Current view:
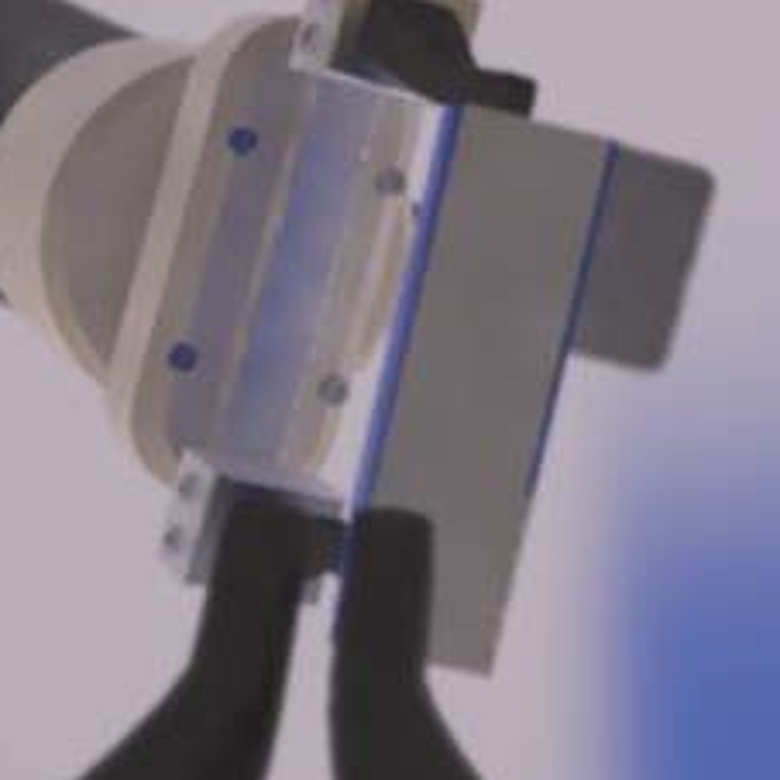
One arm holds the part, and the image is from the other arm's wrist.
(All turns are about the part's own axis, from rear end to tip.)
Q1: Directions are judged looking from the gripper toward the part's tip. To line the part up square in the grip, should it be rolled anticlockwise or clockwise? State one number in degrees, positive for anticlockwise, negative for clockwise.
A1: 2
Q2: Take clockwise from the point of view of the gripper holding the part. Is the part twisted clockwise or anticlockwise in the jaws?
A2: Clockwise
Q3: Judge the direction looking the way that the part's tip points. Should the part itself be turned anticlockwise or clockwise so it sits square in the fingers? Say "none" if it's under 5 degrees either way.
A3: none
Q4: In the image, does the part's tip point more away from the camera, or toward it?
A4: Toward
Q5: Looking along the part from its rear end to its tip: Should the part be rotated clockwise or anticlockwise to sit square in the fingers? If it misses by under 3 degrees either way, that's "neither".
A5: neither
